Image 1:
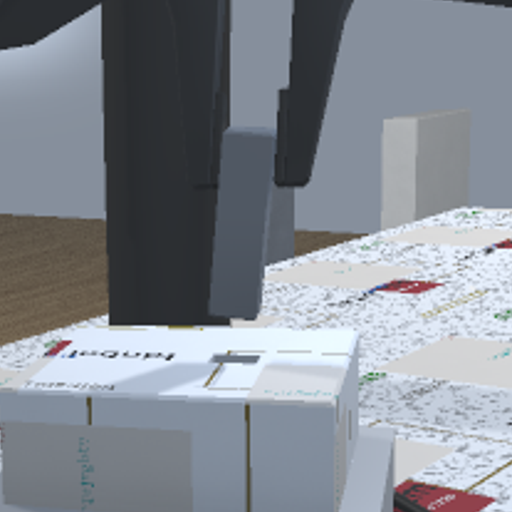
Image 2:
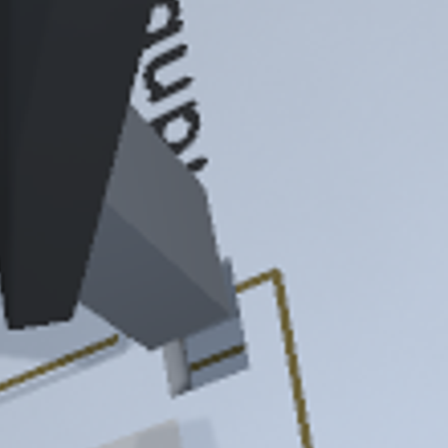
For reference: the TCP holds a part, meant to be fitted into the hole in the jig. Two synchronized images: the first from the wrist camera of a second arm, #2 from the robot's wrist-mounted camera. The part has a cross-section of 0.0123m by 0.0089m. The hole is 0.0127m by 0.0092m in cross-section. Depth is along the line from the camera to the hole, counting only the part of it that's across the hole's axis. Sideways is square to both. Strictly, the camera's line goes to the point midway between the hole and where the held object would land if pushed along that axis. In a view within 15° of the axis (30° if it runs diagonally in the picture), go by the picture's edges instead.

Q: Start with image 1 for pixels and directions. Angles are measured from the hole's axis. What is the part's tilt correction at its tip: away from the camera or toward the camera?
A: The tip needs 7° toward the camera.
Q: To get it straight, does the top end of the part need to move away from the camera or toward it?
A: Away
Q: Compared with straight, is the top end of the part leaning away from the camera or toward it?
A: Toward
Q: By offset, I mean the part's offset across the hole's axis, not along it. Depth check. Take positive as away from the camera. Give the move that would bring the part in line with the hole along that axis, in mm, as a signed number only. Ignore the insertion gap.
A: -1.1
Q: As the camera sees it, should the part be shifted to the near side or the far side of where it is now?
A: the near side
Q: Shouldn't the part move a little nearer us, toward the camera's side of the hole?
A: Yes
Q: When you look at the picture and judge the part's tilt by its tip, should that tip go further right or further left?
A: The tip should go further right.
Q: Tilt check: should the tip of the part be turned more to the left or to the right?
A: right
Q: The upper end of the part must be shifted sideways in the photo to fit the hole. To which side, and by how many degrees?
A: Left, 5°
